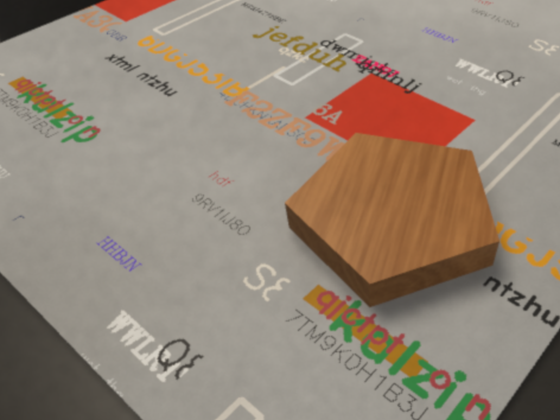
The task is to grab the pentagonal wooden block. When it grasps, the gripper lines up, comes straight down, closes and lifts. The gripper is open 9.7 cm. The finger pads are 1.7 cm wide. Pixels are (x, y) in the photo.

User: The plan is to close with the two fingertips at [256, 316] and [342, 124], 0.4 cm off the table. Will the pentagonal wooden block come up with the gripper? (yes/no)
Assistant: no
